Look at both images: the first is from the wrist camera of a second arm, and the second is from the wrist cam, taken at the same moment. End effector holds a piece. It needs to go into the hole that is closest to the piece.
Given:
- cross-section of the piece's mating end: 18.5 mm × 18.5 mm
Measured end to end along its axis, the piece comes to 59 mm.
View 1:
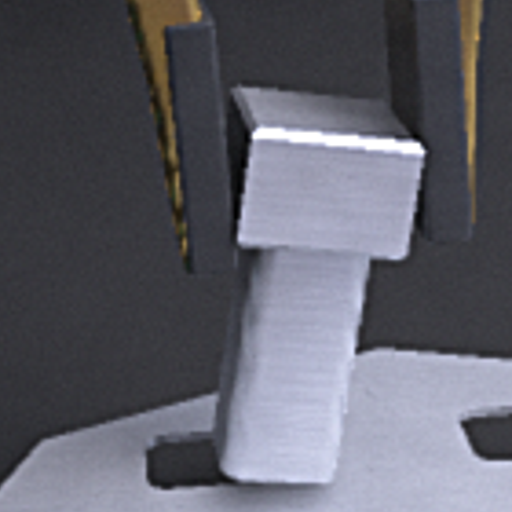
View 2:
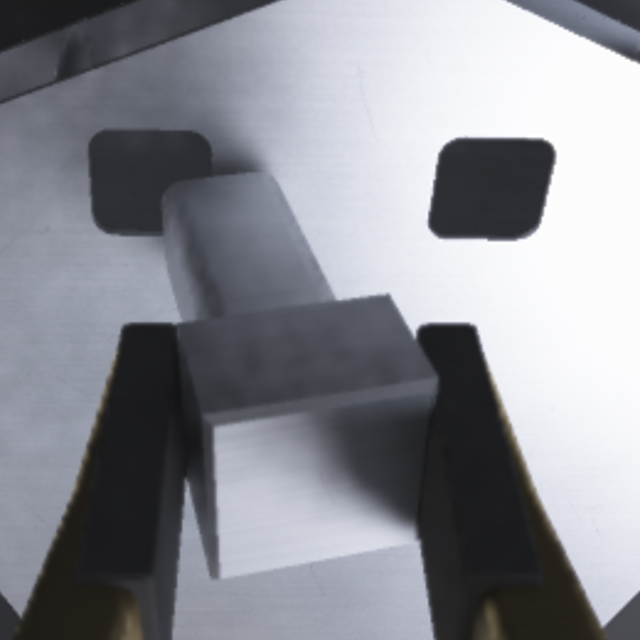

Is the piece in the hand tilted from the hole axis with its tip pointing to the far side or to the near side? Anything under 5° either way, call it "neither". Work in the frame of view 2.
neither
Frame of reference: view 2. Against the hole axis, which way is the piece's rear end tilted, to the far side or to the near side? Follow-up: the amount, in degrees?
Near side, 1°
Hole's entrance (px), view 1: (202, 458)
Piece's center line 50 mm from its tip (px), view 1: (316, 167)
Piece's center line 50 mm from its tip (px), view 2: (302, 437)
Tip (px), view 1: (271, 460)
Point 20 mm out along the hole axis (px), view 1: (196, 346)
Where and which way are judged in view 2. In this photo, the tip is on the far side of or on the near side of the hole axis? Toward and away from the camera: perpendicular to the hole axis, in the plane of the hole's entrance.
Far side
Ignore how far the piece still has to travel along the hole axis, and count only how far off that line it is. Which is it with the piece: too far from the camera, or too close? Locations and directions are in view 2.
Too far from the camera, 5.6 mm.
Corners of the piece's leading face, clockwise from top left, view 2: (167, 185), (270, 173), (270, 260), (173, 273)
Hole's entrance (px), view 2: (151, 184)
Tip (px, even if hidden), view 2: (220, 224)
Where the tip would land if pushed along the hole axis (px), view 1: (271, 470)
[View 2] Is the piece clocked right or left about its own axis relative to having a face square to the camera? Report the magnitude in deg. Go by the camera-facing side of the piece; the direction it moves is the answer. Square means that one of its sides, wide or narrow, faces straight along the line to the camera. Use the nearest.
Right, 16°
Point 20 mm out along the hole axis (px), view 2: (144, 256)
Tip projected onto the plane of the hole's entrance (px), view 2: (220, 218)
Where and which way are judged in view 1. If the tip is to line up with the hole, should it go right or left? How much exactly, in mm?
Left, 11.2 mm
